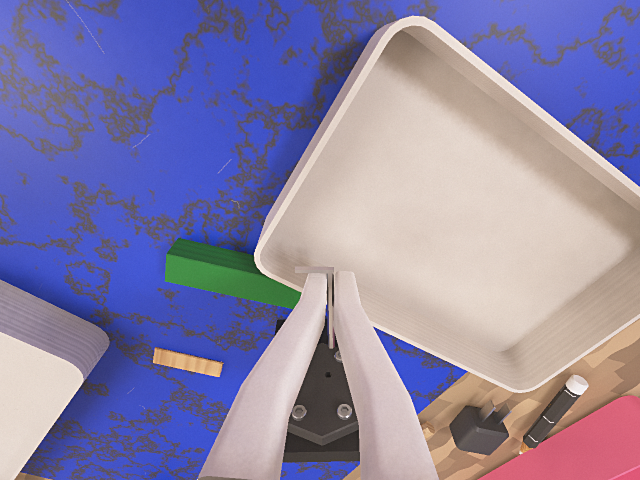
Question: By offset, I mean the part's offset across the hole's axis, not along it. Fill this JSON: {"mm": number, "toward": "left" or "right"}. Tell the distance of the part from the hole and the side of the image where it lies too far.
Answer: {"mm": 2.0, "toward": "right"}

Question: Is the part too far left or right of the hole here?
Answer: right

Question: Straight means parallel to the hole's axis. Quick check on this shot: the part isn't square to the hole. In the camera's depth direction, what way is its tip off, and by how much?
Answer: Toward the camera, 4.6°

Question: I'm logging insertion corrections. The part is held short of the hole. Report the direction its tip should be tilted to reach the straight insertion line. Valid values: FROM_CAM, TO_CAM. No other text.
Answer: FROM_CAM

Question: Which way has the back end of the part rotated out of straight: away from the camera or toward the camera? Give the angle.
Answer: Away from the camera, 4.6°

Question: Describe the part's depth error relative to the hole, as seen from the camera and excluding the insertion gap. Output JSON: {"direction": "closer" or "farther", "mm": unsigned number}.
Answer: {"direction": "closer", "mm": 2.1}

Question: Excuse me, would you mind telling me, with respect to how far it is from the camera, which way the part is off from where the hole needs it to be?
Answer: Too near the camera
